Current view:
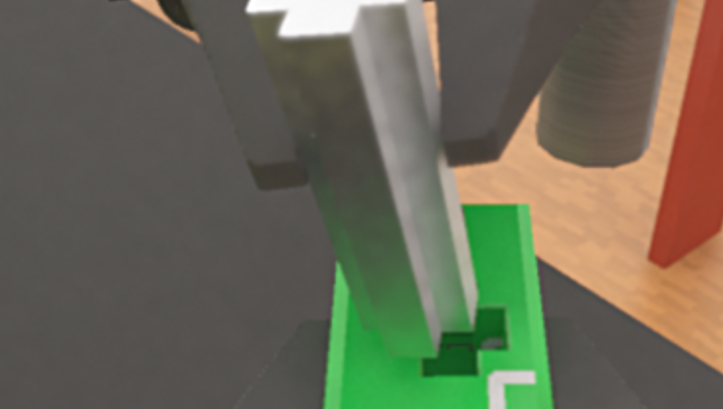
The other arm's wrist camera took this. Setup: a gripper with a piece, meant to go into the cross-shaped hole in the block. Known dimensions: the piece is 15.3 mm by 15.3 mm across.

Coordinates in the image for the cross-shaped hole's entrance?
x=449, y=327
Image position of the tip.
x=420, y=312
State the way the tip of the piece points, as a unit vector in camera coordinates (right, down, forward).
[0.13, 0.63, 0.77]
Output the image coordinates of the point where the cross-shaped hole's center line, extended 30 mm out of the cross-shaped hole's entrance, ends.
x=449, y=164
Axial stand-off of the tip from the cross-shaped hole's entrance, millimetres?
3.1 mm
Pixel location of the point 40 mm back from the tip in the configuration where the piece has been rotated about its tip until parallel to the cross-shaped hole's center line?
x=411, y=65
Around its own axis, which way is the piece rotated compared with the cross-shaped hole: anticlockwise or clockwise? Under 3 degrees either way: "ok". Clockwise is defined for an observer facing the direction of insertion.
clockwise
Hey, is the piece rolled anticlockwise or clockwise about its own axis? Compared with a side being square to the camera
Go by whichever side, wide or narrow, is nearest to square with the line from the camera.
clockwise
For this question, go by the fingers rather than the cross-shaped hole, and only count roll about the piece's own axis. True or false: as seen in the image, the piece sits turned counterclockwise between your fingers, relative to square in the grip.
False
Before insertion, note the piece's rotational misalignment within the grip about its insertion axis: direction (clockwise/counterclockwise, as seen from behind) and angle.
Clockwise, 8°
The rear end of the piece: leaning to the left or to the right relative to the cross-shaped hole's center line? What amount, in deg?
left, 9 degrees
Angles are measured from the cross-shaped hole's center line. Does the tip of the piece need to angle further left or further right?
Further left
